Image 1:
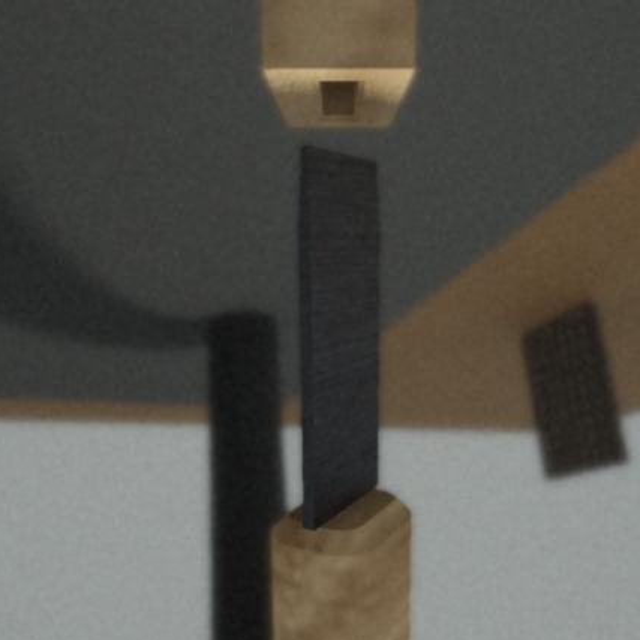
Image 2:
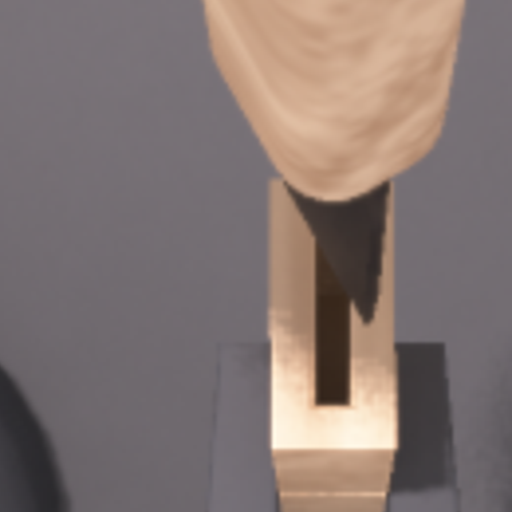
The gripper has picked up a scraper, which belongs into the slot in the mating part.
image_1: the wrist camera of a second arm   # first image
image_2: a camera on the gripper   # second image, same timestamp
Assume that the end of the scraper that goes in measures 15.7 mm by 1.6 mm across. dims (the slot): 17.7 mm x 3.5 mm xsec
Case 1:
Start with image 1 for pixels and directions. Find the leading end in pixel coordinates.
(342, 154)
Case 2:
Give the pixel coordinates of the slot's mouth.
(338, 103)
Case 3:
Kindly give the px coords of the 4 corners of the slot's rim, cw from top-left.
(318, 82), (359, 82), (354, 120), (323, 120)
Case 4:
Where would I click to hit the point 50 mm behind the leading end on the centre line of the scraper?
(344, 580)
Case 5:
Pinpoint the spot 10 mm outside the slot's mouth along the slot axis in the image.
(339, 205)
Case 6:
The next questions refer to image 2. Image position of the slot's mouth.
(332, 314)
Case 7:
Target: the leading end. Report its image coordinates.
(328, 254)
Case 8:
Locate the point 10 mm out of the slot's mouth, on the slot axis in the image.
(332, 285)
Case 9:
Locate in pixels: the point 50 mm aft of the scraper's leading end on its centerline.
(327, 24)
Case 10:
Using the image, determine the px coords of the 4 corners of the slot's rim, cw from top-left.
(314, 224), (350, 224), (351, 404), (315, 404)
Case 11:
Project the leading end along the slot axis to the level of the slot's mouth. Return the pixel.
(328, 267)
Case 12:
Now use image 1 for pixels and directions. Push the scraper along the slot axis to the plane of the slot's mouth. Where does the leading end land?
(342, 113)
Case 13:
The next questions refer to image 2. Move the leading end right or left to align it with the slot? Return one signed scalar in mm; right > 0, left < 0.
+0.4
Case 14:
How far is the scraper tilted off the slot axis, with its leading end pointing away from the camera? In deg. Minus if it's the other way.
0
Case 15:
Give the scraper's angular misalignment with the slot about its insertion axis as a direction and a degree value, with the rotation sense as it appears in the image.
anticlockwise 30 deg
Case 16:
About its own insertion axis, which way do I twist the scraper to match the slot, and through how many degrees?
Clockwise, through 30 degrees.
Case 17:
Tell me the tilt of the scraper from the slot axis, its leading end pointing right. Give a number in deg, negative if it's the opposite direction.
0
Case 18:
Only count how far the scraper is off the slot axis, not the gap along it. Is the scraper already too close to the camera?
No
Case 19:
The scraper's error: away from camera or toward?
Away from the camera.
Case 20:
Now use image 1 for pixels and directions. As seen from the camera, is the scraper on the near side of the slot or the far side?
far
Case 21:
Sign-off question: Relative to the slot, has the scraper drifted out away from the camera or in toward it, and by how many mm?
Out away from the camera, 4.6 mm
